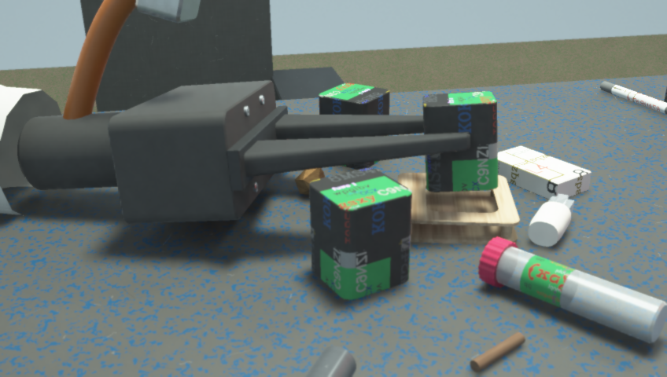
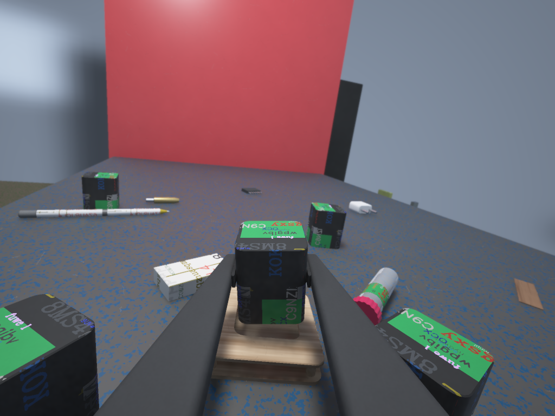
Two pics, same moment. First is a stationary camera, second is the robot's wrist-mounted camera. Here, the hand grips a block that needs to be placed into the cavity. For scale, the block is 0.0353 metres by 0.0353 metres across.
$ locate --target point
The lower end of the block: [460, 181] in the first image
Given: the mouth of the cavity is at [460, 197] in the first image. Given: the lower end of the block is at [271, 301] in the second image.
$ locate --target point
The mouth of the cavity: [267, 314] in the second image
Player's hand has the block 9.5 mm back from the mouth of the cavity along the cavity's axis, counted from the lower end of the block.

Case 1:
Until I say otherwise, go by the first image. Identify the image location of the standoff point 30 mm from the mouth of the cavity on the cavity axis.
[464, 143]

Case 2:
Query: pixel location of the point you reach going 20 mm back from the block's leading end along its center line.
[459, 143]

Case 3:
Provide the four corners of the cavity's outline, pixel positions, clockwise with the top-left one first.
[425, 182], [491, 184], [499, 213], [426, 211]

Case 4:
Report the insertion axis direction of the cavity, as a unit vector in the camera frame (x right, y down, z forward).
[0.01, 0.91, 0.40]

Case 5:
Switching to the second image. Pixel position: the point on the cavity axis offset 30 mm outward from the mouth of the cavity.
[273, 269]

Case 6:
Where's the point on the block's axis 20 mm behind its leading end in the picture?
[271, 272]

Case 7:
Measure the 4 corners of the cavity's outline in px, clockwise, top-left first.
[239, 294], [293, 299], [301, 340], [233, 334]

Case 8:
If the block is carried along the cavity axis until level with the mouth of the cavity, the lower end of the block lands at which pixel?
[269, 315]

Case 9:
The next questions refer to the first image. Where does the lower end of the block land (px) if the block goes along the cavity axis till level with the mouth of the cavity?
[459, 198]

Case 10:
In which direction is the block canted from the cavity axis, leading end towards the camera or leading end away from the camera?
Towards

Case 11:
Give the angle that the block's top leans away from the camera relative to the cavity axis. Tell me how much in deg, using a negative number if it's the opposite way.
+7

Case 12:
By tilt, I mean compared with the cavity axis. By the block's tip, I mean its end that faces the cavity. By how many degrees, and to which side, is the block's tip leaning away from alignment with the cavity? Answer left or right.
5 degrees, right

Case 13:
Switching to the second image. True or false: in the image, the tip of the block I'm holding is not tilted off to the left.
True

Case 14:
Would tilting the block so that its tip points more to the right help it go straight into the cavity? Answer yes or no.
no

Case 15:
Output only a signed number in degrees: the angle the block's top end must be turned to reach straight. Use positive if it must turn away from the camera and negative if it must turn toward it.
5

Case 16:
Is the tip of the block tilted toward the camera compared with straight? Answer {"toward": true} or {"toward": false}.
{"toward": false}
